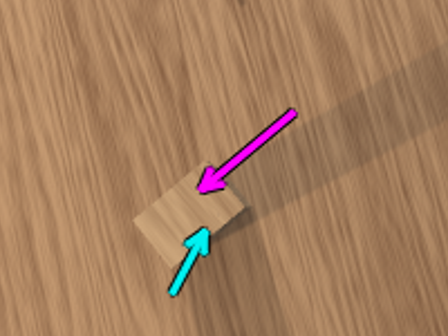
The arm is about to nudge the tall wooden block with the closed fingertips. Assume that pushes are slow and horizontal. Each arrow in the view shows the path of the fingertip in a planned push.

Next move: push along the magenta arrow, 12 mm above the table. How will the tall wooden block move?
It slides, and turns counterclockwise by about 25° (seen from above).
